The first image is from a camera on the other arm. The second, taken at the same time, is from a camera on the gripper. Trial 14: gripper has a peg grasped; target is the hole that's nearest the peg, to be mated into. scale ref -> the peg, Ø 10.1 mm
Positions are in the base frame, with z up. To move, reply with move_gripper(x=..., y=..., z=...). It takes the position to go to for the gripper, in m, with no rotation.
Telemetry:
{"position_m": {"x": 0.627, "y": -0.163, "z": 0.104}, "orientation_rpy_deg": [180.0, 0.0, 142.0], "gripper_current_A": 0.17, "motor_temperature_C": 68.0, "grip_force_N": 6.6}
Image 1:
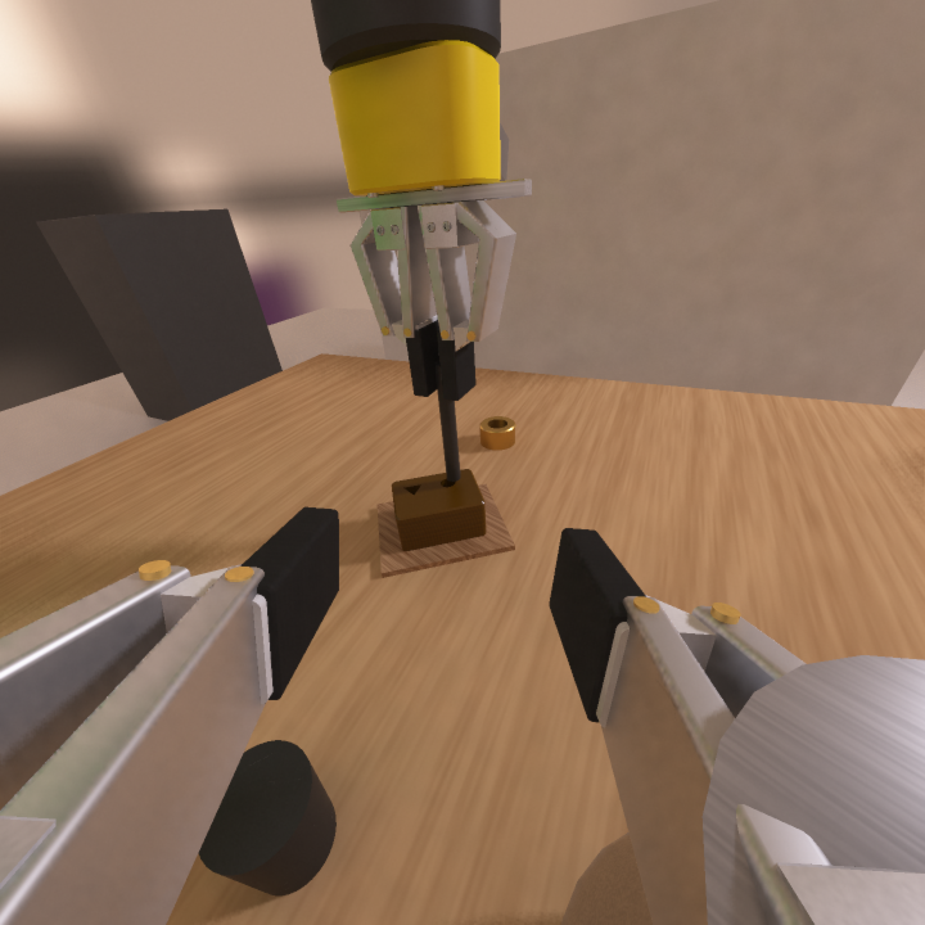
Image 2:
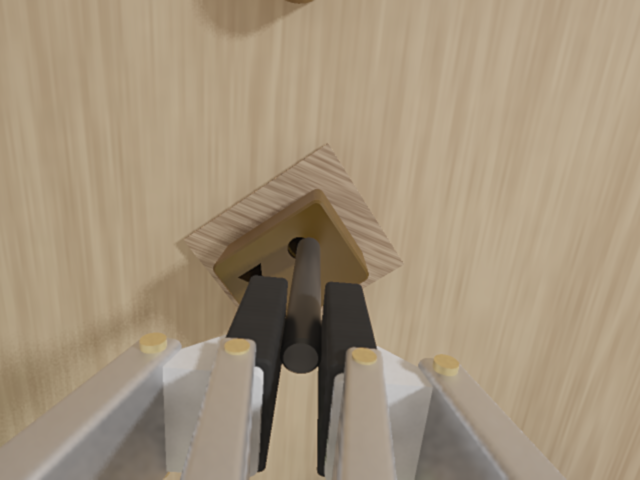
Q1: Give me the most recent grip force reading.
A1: 6.6 N
